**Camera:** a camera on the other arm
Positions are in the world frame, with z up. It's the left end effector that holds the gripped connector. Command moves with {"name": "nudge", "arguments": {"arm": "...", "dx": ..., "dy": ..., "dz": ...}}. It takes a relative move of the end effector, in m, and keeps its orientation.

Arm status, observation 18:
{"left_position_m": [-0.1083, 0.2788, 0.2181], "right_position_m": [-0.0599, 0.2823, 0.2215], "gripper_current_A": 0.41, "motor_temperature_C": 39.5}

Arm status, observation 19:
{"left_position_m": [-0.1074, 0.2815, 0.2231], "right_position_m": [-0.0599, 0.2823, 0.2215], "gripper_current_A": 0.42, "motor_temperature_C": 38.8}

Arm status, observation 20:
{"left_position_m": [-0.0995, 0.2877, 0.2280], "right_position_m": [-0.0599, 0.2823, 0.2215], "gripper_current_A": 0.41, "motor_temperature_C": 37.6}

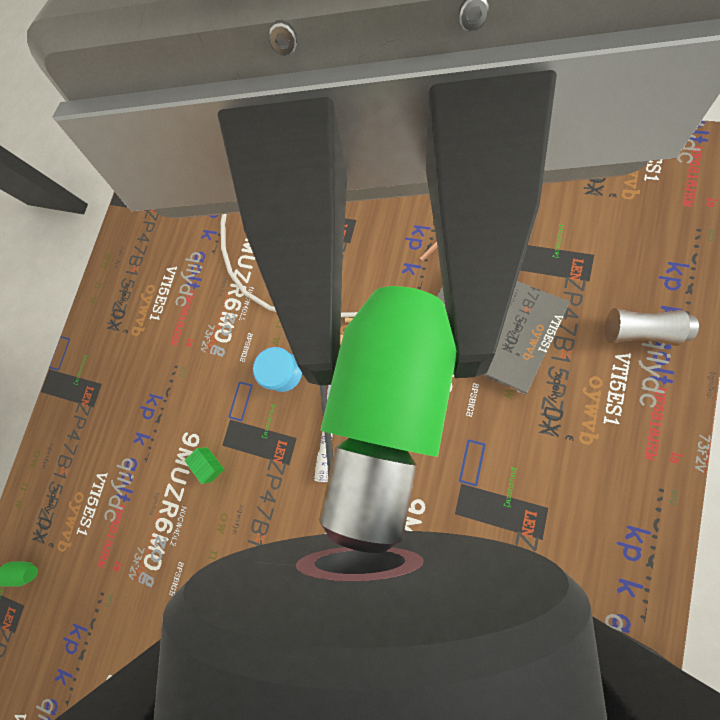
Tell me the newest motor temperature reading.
37.6 C
